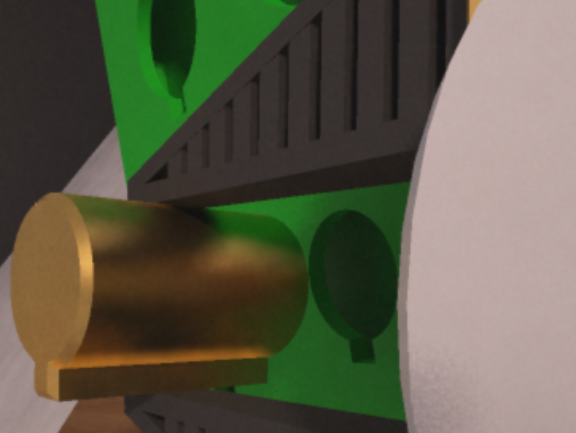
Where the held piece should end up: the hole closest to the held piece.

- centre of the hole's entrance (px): (349, 276)
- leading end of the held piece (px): (261, 286)
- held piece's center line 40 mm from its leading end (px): (52, 281)
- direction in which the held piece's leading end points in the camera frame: [0.80, 0.01, 0.60]
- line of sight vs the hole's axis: 50°
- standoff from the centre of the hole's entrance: 19.9 mm
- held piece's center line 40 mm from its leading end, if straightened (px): (38, 325)
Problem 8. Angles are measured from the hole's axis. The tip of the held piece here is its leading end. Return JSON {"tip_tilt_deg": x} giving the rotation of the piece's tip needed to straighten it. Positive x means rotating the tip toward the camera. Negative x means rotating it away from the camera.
{"tip_tilt_deg": 11}
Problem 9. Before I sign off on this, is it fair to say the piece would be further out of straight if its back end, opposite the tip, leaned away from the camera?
No
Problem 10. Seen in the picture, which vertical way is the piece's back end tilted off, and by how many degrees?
Up, 8°
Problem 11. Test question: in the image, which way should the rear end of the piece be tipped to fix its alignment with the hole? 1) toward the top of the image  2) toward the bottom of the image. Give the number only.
2
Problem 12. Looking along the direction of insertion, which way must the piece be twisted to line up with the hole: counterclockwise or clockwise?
counterclockwise
